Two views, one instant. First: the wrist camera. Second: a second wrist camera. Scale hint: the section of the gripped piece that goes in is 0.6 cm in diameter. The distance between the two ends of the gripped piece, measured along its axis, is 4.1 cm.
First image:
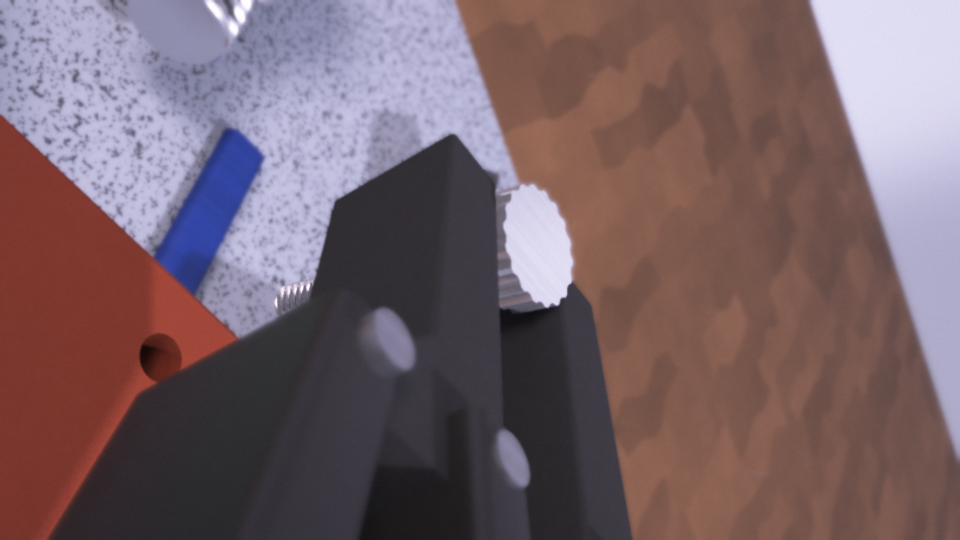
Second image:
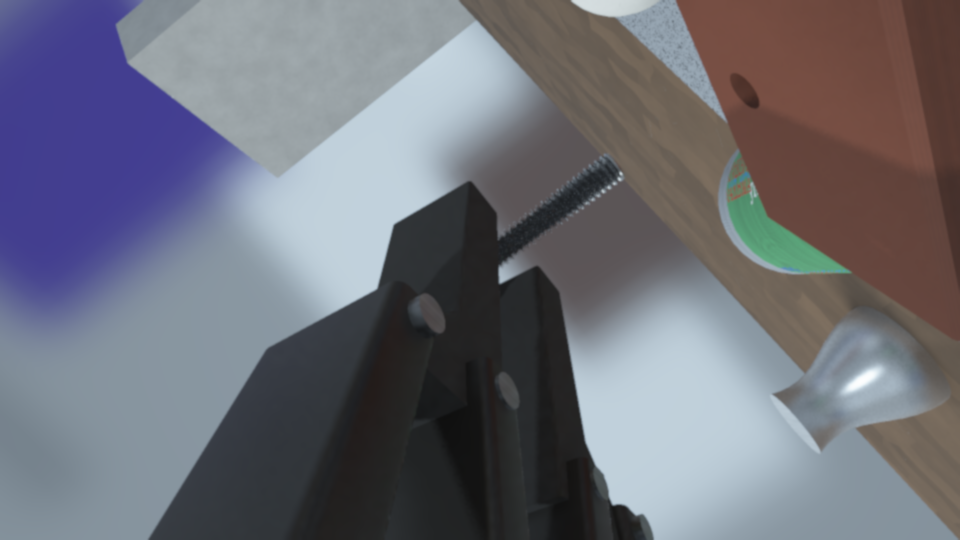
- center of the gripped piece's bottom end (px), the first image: [289, 305]
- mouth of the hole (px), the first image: [161, 357]
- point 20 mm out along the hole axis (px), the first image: [251, 335]
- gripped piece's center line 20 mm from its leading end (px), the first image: [399, 278]
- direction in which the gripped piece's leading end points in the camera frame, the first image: [-0.80, 0.19, 0.57]
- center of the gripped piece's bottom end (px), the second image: [615, 165]
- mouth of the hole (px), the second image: [744, 90]
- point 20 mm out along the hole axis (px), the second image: [648, 162]
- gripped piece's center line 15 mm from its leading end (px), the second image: [548, 214]
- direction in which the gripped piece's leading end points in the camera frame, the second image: [0.80, -0.59, -0.08]
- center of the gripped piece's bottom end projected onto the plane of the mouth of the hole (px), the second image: [727, 81]
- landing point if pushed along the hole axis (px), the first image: [178, 334]
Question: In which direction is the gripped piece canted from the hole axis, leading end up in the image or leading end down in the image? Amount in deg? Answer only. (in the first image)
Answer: up, 1°
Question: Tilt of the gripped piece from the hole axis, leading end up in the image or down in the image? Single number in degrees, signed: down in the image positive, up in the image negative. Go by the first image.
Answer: -1
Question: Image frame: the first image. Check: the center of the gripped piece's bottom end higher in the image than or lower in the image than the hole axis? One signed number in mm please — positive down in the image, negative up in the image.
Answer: -2.7
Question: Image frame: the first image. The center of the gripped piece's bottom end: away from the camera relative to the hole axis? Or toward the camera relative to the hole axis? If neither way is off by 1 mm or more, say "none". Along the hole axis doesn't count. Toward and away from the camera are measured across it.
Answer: away
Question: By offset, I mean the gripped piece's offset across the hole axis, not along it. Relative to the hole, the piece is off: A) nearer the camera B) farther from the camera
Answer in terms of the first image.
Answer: B
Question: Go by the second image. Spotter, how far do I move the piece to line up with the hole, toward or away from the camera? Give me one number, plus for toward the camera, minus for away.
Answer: +3.7 mm
